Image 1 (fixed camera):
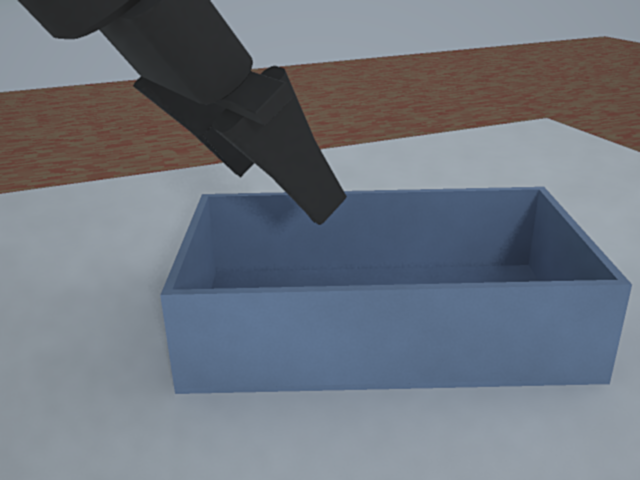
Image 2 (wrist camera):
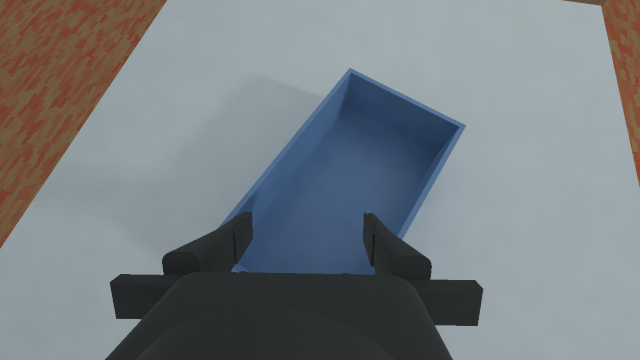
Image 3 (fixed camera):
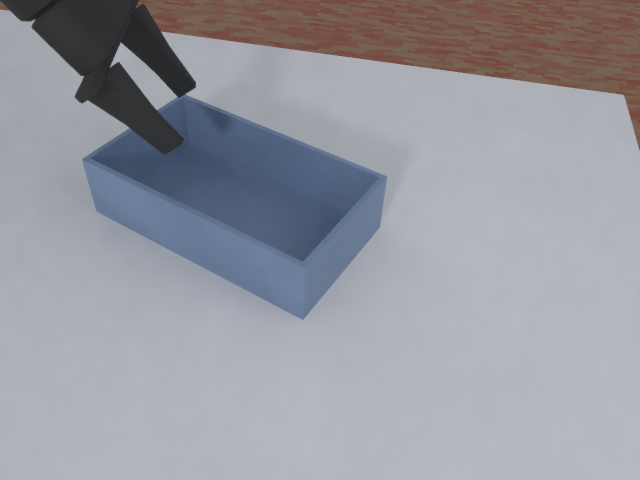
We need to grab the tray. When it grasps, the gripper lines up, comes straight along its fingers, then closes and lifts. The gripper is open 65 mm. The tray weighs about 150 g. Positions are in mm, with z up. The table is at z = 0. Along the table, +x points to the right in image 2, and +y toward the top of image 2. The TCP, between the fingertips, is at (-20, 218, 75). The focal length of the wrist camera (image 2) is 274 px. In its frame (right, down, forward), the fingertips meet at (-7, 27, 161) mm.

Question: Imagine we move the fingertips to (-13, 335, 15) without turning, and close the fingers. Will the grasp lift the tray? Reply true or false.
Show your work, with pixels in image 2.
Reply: Open fingertips: (287, 117) and (355, 117)
Their height above the table: 15 mm
Way in: clear.
The fingers overlap it by 48 mm from their tips.
Width at the pads: 32 mm
Once gripped, the pads press on it head-on.
Weight: about 150 g
Center of mass: (341, 197)
The pads can hold that.
Answer: true

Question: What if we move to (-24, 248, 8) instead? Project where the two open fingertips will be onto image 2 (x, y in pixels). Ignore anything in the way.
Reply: (270, 208) and (346, 209)

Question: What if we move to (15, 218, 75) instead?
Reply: (312, 224) and (423, 226)

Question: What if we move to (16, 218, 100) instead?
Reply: (312, 213) and (442, 214)

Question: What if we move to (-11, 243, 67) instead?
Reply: (272, 188) and (372, 189)

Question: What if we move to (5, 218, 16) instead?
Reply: (302, 241) and (385, 243)

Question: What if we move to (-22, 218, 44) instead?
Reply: (261, 235) and (355, 236)
